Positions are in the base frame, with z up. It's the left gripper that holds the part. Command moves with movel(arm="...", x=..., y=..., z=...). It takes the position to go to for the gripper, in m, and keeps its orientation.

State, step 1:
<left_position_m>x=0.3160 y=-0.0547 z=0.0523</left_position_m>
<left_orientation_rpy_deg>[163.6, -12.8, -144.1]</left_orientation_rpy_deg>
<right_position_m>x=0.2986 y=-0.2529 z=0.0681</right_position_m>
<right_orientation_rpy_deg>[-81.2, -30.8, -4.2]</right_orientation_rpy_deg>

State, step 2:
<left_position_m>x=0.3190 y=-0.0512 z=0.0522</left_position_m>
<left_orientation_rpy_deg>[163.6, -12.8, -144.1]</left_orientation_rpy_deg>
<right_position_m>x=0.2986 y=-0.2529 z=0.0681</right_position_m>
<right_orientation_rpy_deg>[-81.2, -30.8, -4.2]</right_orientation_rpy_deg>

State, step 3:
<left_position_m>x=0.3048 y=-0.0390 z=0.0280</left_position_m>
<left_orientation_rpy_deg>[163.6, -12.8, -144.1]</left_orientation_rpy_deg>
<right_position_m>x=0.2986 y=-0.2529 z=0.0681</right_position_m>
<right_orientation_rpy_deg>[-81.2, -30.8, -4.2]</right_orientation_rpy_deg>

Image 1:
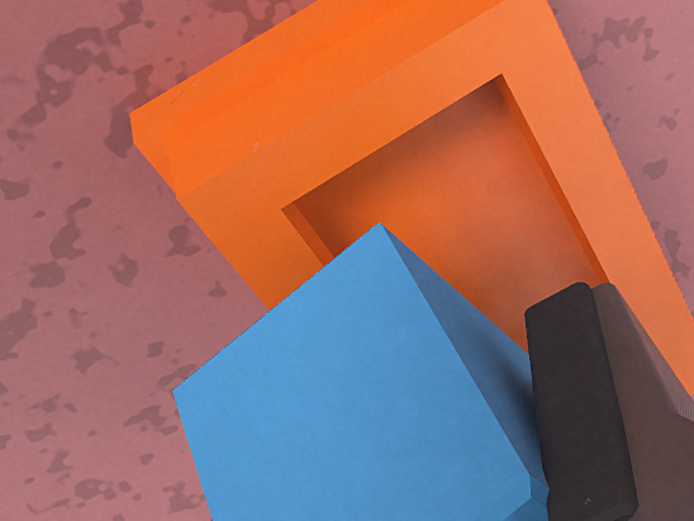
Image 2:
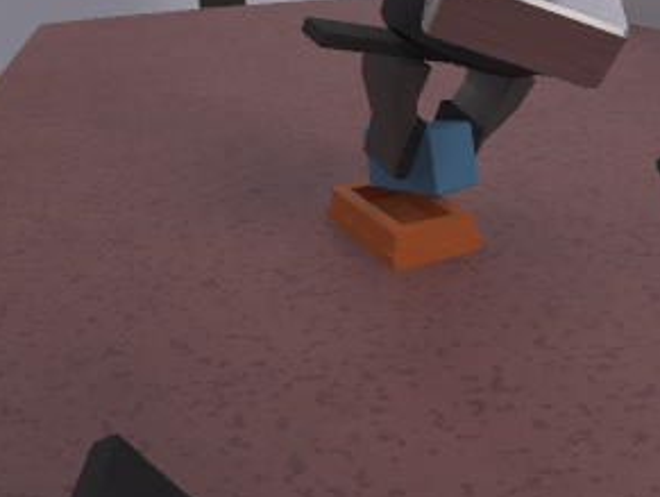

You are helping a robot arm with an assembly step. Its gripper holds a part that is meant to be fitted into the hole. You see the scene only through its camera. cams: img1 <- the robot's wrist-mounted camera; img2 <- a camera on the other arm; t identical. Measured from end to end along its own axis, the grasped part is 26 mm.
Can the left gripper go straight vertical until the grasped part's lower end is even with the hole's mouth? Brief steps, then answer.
Now at x=0.3048 y=-0.0390 z=0.0280
Move by x=0.0000 y=0.0000 z=-0.0044
x: 0.3048 + 0.0000 = 0.3048
y: -0.0390 + 0.0000 = -0.0390
z: 0.0280 - 0.0044 = 0.0236
Final answer: movel(arm="left", x=0.3048, y=-0.0390, z=0.0236)
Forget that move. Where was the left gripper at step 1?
x=0.3160 y=-0.0547 z=0.0523
